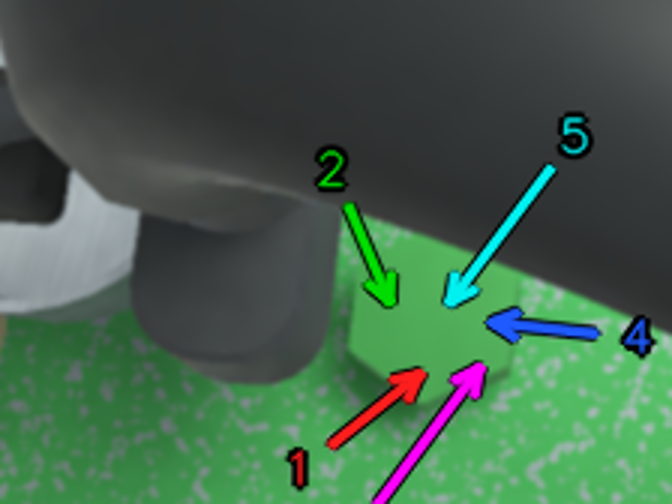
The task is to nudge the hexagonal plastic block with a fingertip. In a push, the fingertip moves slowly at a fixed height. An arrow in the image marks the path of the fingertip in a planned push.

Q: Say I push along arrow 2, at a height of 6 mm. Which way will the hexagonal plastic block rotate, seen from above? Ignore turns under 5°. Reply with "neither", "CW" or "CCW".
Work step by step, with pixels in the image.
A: The push goes from (348, 206) to (389, 301).
In the image, it goes mostly down.
The center of mass is at (436, 318). Projected to the push's height, it's at (438, 322).
The push's line passes left of the center of mass.
Pushing down, left of the center of mass, turns it counterclockwise.
Answer: CCW
